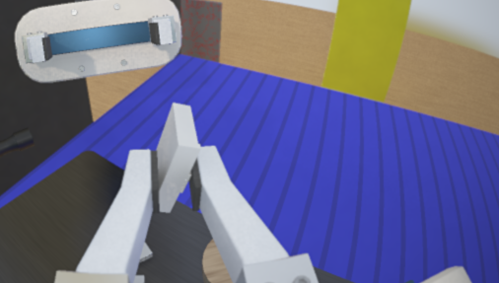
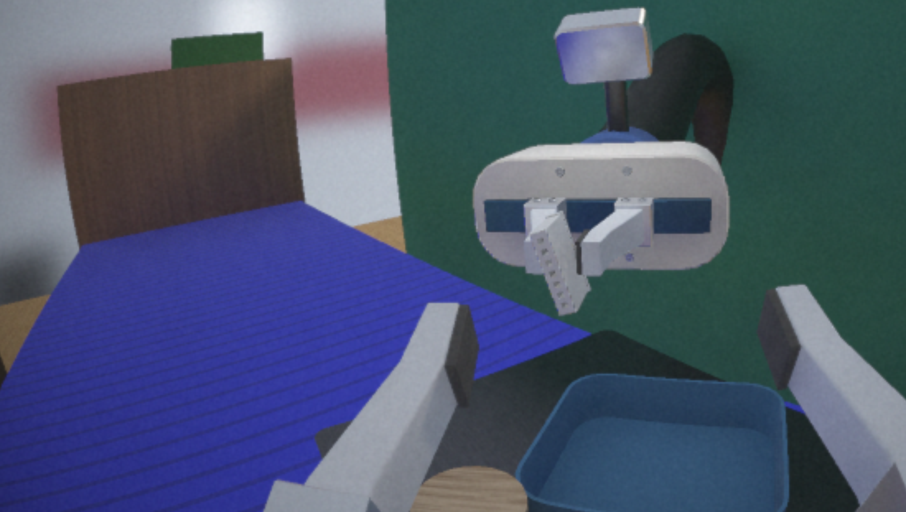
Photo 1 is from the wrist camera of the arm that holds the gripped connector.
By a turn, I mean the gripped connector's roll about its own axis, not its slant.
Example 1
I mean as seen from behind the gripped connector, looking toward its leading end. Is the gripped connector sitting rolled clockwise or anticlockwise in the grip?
clockwise

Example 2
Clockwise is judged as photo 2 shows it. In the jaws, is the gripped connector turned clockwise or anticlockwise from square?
anticlockwise

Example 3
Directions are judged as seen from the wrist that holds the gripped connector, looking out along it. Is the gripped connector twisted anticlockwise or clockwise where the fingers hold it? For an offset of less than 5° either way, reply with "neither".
clockwise
